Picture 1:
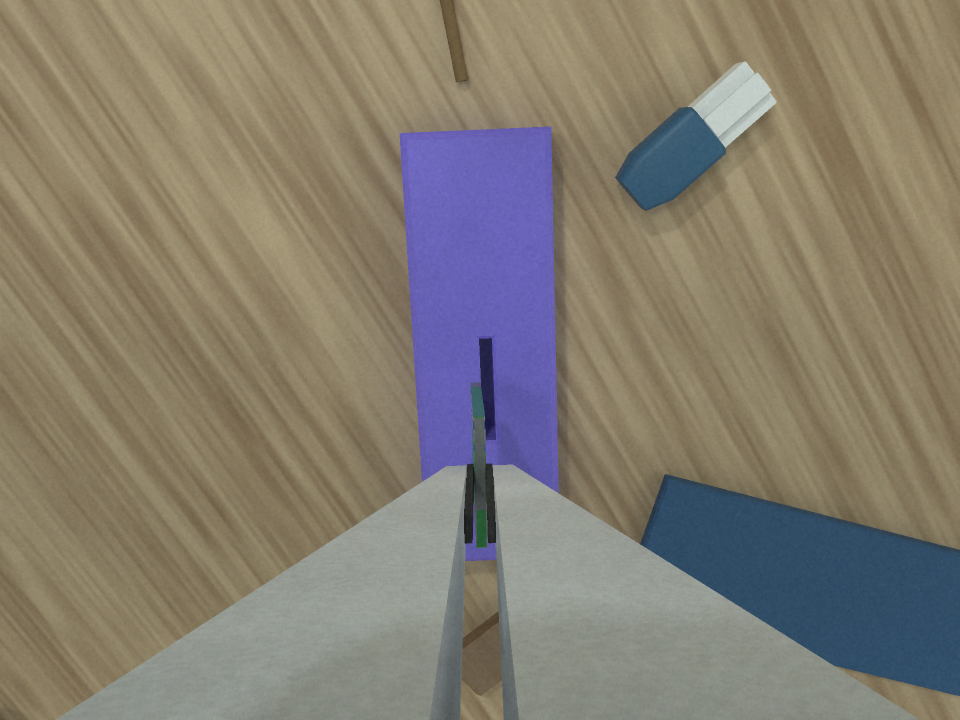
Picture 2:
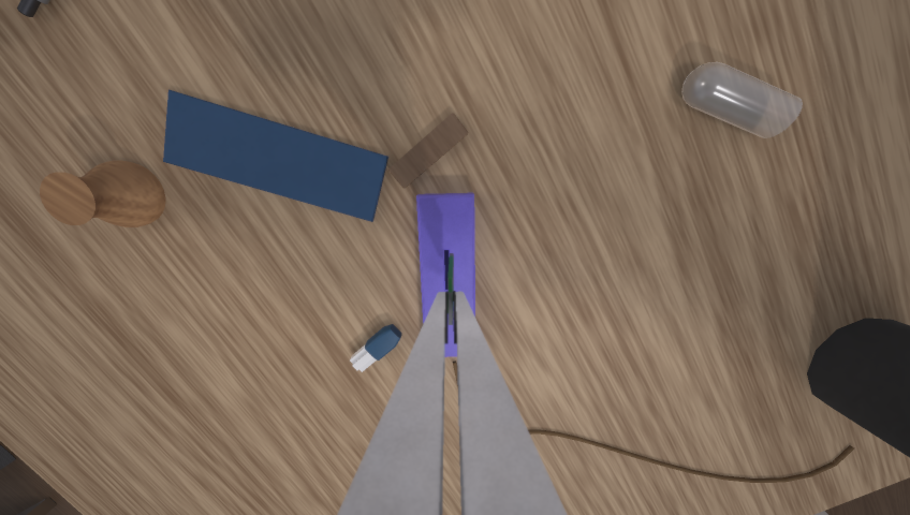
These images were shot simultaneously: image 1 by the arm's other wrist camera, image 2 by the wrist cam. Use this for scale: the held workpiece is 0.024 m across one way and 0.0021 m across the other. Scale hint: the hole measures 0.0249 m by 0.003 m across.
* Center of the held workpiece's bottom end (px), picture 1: (476, 437)
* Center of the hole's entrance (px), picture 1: (487, 391)
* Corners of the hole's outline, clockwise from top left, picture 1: (478, 339), (492, 338), (496, 440), (483, 441)
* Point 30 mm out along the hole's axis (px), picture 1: (490, 435)
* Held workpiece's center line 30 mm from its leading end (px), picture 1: (480, 479)
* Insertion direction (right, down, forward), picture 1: [-0.01, -0.26, 0.97]
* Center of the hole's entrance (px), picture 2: (447, 270)
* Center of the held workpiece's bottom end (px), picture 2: (451, 273)
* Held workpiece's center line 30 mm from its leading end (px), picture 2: (450, 300)
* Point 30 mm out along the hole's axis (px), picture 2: (446, 287)
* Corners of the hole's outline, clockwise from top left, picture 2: (444, 250), (449, 250), (450, 290), (445, 290)
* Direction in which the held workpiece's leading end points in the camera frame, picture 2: [0.01, -0.35, 0.94]
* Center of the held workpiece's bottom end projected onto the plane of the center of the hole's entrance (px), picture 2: (451, 263)
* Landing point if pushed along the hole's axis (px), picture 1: (476, 408)
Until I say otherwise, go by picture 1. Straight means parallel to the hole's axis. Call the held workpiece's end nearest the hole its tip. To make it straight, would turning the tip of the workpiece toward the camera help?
Yes
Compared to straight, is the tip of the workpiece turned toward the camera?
No
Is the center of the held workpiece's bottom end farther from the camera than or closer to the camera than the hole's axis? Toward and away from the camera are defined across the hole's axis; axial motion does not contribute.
Farther
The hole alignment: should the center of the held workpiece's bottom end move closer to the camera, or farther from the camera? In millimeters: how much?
Closer, 4.1 mm
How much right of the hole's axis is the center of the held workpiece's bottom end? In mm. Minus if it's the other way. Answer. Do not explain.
-2.9
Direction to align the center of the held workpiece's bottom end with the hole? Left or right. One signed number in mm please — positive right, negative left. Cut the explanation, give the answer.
2.9
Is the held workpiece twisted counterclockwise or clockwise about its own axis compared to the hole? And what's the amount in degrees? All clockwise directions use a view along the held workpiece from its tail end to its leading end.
Clockwise, 1°
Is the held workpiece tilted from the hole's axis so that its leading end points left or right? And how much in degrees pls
Left, 1°
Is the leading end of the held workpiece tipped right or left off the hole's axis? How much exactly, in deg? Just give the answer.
Left, 1°
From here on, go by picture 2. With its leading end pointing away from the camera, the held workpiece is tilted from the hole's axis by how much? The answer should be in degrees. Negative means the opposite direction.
-6
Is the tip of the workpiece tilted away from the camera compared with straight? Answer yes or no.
no
